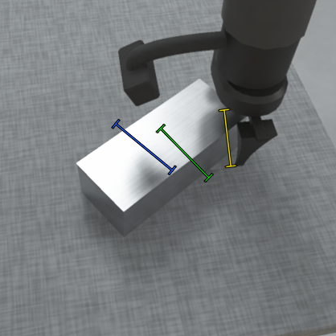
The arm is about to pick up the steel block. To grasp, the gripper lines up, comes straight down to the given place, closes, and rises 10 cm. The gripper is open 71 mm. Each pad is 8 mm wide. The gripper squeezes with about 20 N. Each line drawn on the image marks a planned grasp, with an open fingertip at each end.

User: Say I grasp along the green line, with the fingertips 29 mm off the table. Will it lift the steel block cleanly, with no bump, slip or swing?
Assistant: No.
